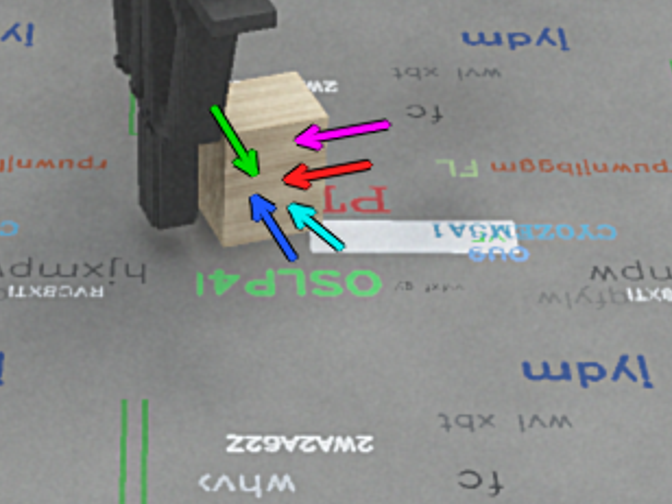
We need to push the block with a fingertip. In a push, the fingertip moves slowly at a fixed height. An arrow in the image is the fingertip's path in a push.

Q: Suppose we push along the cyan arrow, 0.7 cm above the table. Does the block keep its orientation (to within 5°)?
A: No
